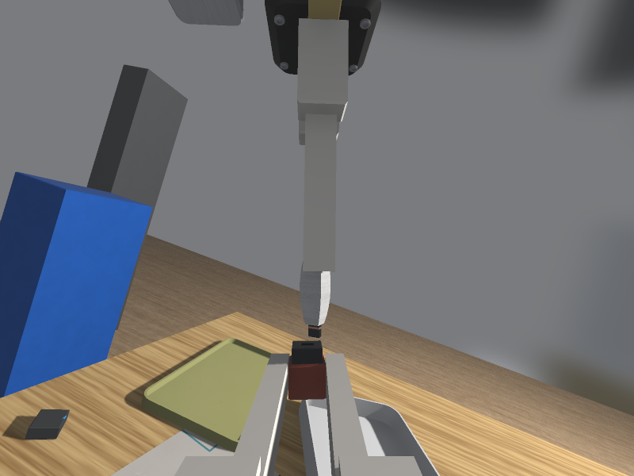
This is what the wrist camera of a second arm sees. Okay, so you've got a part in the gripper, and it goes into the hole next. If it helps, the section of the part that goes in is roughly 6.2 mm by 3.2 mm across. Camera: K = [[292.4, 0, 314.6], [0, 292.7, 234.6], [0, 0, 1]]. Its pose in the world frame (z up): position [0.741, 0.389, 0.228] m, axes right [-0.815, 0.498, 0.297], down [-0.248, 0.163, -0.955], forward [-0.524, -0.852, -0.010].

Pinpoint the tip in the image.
(314, 336)
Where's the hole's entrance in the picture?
(307, 344)
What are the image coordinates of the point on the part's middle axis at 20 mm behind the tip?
(315, 296)
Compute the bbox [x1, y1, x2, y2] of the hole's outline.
[300, 342, 314, 345]
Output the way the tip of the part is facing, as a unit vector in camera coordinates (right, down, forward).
[-0.01, 1.00, -0.06]
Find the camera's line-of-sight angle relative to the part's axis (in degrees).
74°
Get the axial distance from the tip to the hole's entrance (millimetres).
3.8 mm
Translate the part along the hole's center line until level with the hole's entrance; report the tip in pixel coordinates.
(314, 344)
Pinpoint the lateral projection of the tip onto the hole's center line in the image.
(307, 336)
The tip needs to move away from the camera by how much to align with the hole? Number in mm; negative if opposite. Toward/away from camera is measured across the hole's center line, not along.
0.0
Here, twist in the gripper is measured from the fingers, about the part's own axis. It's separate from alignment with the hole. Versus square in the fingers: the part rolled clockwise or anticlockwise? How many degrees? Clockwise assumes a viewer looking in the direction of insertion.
Can't tell exactly from this view: somewhere between 49° clockwise and 11° clockwise. I'd look again from closer, or from another side.
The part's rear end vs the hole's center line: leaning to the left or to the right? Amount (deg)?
right, 1°
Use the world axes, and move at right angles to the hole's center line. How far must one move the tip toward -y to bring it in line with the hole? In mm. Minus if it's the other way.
1.8
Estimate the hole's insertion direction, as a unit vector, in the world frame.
[-0.23, 0.20, -0.95]
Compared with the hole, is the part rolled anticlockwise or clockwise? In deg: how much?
Can't tell exactly from this view: probably between 42° clockwise and 4° clockwise. A closer look or another angle would help.
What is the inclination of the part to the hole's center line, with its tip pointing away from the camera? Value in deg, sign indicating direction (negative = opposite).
-1
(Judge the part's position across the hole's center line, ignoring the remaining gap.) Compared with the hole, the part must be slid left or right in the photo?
Left
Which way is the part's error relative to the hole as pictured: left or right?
Right
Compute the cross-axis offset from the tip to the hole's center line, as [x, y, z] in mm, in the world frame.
[3.2, -1.8, -1.1]
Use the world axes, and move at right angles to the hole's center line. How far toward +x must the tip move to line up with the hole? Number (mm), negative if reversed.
3.2
